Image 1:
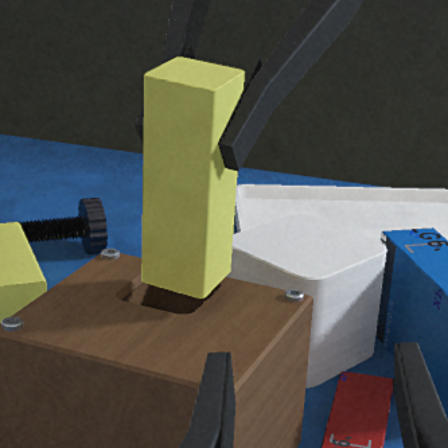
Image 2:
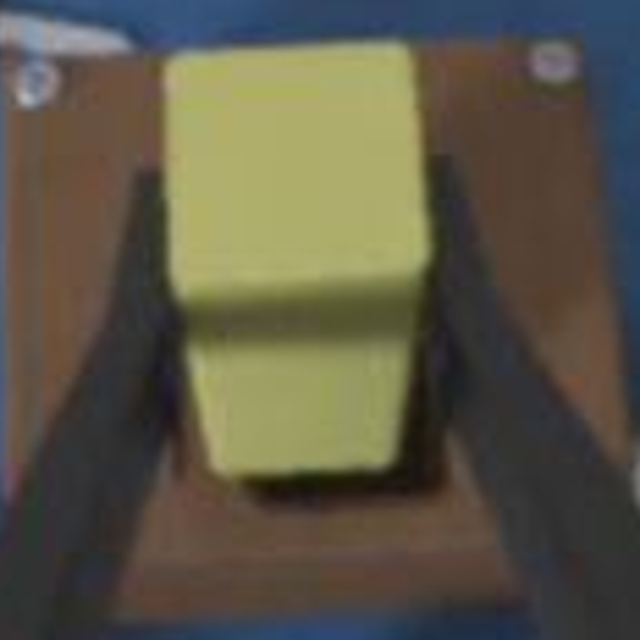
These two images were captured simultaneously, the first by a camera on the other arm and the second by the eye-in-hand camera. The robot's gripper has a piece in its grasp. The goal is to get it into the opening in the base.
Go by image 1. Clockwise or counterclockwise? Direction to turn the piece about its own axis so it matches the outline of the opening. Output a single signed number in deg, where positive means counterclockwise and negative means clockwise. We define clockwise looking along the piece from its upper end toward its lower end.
0

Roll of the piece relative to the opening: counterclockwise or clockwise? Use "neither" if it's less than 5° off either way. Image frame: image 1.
neither

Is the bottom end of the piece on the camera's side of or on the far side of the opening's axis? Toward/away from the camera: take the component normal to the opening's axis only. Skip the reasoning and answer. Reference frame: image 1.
camera's side

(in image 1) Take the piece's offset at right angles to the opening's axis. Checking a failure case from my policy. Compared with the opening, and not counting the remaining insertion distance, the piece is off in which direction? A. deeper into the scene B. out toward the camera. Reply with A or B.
B

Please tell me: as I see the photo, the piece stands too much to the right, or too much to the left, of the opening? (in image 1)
Too much to the right

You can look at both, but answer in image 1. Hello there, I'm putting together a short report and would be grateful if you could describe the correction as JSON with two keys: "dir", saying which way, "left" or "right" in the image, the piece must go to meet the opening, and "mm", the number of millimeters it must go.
{"dir": "left", "mm": 5.9}

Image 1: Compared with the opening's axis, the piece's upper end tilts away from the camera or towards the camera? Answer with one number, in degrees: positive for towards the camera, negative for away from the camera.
4

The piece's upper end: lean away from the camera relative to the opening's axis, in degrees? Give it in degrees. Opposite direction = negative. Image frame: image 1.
-4

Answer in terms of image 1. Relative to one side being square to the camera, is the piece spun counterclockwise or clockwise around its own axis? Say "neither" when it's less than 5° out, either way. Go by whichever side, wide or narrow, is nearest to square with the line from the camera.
clockwise

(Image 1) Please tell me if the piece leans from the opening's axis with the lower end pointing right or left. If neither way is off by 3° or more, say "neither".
neither

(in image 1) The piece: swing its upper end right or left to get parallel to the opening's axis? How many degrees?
left, 1°
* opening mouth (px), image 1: [169, 290]
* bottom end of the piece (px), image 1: [186, 276]
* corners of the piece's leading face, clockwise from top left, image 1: [139, 282], [171, 253], [232, 270], [203, 300]
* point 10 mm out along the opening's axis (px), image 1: [169, 263]
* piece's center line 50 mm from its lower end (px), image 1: [192, 135]
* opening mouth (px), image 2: [352, 400]
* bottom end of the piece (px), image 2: [301, 381]
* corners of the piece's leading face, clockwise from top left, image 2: [206, 299], [386, 290], [398, 465], [212, 474]
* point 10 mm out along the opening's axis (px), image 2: [358, 381]
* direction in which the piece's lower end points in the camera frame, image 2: [0.04, 0.41, 0.91]
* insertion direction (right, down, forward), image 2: [-0.01, 0.37, 0.93]
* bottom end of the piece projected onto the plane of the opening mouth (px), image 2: [298, 395]
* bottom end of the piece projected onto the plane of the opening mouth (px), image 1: [186, 295]

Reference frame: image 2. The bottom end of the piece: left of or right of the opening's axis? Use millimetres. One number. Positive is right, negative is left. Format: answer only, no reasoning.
-7.1

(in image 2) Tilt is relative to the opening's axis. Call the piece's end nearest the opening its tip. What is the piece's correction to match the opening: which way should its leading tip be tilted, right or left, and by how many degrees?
Left, 3 degrees

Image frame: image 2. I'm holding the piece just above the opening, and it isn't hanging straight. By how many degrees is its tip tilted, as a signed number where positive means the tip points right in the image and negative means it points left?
3°
